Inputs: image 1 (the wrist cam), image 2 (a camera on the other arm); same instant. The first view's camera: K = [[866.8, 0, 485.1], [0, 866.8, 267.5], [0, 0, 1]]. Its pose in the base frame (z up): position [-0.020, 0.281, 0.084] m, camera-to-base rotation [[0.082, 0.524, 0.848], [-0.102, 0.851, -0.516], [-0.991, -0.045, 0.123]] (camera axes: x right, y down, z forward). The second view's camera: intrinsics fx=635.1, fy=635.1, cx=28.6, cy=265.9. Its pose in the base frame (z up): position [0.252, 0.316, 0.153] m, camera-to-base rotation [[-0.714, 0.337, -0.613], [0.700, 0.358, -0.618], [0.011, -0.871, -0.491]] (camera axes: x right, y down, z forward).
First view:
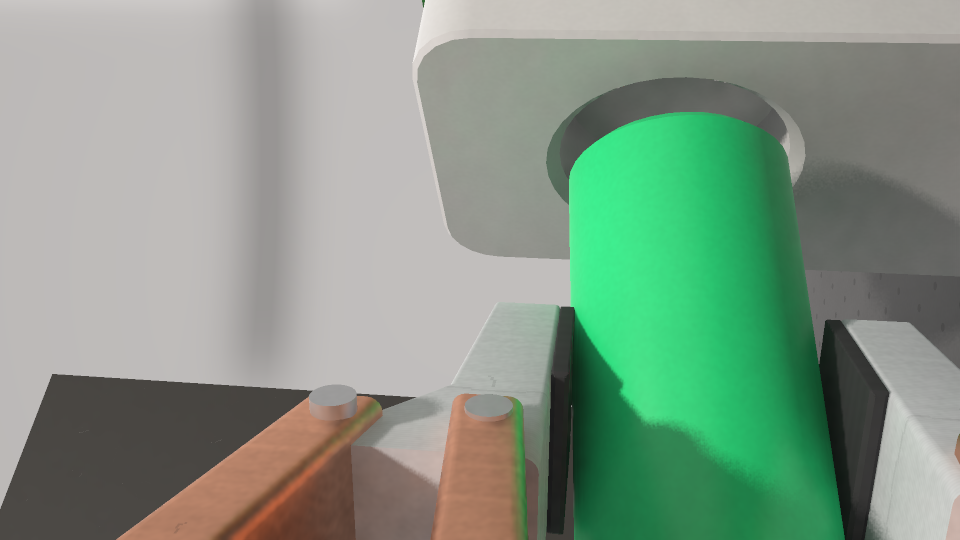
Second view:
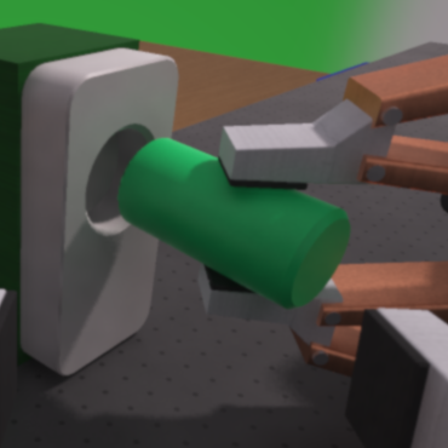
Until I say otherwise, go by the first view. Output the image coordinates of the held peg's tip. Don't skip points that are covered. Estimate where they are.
[675, 167]
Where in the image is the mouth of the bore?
[671, 166]
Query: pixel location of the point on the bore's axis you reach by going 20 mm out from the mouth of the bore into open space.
[673, 277]
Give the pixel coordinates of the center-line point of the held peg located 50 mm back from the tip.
[703, 518]
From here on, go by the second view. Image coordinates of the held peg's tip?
[146, 180]
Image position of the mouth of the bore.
[123, 181]
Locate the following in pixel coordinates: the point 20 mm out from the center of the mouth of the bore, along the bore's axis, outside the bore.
[173, 198]
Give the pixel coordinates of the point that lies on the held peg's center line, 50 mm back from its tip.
[276, 242]
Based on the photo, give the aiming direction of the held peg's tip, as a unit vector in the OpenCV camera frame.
[-0.63, -0.44, 0.64]
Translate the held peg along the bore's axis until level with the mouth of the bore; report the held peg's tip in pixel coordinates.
[134, 176]
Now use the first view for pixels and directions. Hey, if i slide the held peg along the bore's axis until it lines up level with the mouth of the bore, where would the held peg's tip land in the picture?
[674, 140]
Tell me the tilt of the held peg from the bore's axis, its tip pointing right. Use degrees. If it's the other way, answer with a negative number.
-3
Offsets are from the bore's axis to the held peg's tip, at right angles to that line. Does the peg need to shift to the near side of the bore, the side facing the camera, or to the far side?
far
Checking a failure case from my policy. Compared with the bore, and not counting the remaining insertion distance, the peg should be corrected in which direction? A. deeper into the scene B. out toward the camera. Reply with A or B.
A
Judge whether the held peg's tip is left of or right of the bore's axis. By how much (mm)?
Right, 0.5 mm
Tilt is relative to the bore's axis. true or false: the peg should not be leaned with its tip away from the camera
false
